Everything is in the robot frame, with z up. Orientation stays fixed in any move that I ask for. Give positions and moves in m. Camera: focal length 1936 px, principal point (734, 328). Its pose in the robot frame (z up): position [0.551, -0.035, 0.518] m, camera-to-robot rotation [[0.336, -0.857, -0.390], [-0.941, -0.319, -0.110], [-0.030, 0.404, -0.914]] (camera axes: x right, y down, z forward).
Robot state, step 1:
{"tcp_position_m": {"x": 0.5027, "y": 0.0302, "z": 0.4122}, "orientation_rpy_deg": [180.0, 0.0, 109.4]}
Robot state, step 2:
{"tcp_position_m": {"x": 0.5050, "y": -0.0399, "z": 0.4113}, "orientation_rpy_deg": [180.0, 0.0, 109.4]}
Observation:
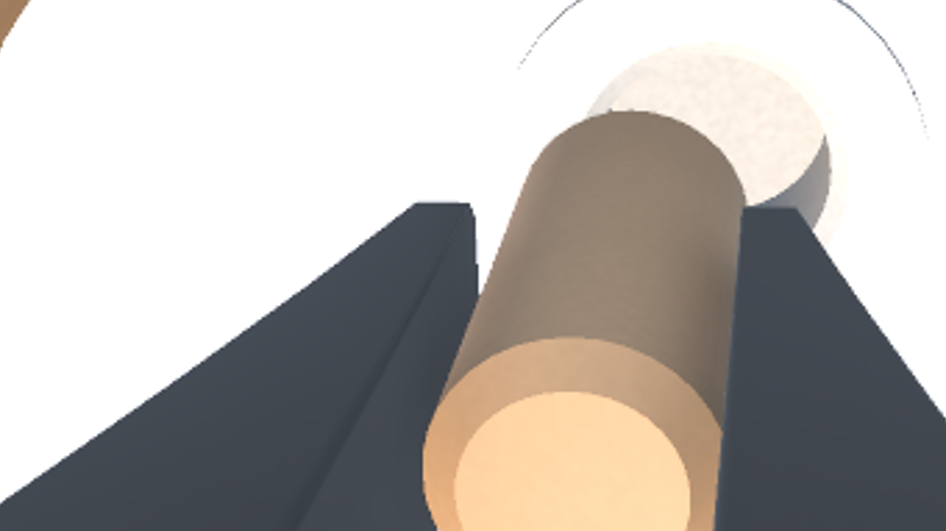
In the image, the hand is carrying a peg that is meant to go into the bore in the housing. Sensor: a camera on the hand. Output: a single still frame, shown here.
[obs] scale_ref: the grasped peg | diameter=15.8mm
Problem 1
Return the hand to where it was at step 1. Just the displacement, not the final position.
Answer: {"x": -0.0023, "y": 0.0701, "z": 0.0009}
